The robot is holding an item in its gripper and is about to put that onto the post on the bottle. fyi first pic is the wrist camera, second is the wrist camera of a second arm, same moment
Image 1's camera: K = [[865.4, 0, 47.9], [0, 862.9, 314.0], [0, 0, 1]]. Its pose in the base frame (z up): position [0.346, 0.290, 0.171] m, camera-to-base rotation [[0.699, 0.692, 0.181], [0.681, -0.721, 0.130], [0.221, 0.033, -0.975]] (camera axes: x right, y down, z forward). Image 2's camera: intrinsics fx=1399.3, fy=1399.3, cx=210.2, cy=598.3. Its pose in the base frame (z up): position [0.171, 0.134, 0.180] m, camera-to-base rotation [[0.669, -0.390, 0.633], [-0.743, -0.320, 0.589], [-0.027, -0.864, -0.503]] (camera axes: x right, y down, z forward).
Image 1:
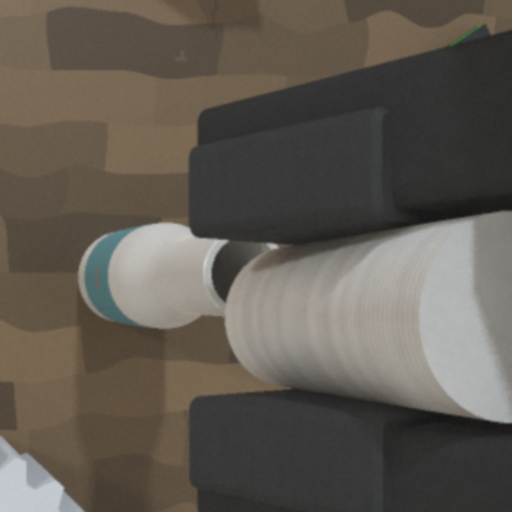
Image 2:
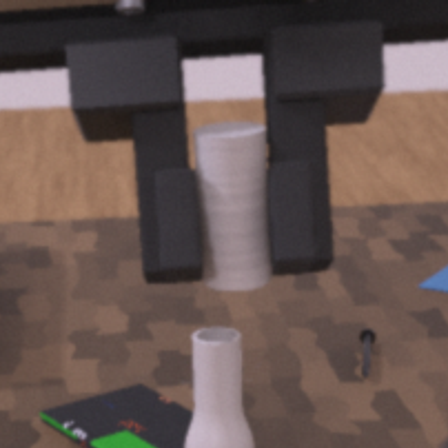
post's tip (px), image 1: (245, 273)
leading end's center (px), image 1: (288, 317)
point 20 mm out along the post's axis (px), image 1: (344, 270)
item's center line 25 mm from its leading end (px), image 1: (463, 316)
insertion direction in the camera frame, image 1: [-0.22, -0.03, 0.97]
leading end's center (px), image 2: (237, 280)
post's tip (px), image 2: (216, 335)
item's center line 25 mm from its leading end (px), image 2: (230, 154)
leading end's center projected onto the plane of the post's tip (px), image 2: (238, 335)
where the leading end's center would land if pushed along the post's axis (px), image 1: (238, 313)
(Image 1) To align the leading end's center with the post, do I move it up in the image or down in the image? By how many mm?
up, 4 mm
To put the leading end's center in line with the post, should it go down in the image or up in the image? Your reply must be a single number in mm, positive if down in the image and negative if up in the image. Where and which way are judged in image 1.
-4
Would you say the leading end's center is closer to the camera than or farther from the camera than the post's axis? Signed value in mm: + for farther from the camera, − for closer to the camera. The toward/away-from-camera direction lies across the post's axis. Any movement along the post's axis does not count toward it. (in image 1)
-1
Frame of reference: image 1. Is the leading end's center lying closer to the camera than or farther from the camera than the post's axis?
closer
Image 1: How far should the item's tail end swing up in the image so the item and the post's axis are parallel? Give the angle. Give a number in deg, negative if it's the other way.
-2.0
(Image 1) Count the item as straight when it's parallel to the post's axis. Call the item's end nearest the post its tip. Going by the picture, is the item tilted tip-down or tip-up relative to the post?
tip-down
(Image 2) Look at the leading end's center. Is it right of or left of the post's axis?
right
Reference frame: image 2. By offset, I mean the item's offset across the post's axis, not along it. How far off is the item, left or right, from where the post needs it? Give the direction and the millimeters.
5 mm right
